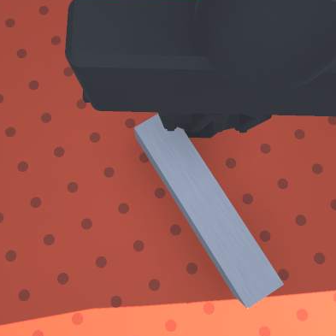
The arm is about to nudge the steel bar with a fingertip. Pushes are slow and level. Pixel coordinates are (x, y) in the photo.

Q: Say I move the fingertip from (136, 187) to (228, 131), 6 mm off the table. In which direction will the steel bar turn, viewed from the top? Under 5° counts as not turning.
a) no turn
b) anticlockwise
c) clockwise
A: c

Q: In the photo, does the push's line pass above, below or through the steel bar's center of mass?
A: Above it
